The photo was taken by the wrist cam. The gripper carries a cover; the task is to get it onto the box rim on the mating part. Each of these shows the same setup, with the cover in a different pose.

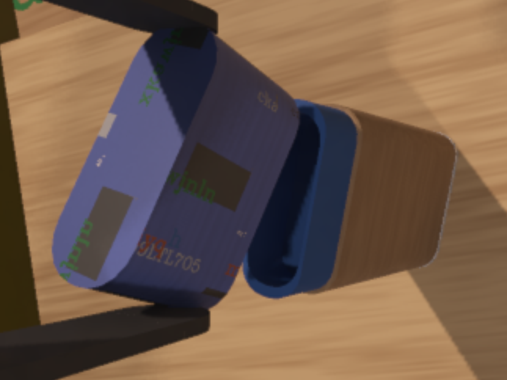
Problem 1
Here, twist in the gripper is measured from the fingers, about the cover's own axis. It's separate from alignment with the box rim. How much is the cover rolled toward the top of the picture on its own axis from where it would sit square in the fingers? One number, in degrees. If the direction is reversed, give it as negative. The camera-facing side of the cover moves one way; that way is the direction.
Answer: -11

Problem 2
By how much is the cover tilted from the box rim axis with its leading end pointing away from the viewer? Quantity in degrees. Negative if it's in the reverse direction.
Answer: -3
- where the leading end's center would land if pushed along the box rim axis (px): (268, 196)

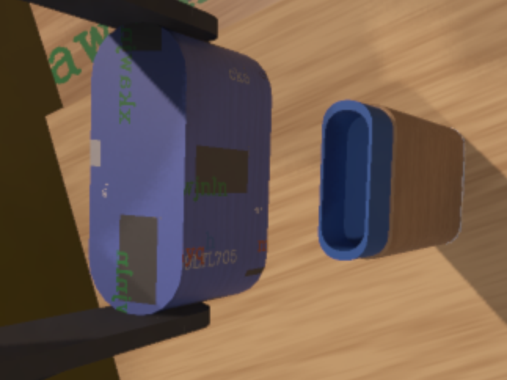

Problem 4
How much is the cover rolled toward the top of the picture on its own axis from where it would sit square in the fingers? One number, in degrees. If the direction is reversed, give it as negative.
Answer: 0

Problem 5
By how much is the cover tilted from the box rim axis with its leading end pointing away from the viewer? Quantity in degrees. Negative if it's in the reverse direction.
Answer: 0
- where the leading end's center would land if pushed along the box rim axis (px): (344, 180)
